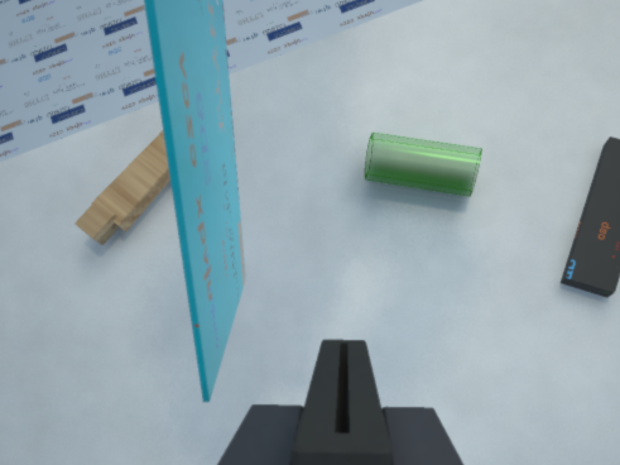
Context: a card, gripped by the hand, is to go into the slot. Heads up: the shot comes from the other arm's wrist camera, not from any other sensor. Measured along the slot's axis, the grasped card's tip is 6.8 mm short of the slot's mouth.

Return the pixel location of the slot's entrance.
[343, 372]
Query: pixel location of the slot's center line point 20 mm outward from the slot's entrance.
[345, 254]
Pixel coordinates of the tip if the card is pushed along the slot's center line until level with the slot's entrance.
[231, 360]
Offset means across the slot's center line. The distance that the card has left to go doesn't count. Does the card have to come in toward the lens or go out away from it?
in
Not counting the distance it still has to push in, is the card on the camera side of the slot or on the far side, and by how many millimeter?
On the far side, 10.8 mm.
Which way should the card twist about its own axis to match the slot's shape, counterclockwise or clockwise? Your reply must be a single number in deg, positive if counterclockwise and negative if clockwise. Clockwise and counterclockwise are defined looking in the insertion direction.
-6.0
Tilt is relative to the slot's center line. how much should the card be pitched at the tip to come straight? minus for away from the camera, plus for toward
+14.3°
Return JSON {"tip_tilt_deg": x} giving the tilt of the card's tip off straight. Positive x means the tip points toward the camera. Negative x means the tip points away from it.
{"tip_tilt_deg": -14.3}
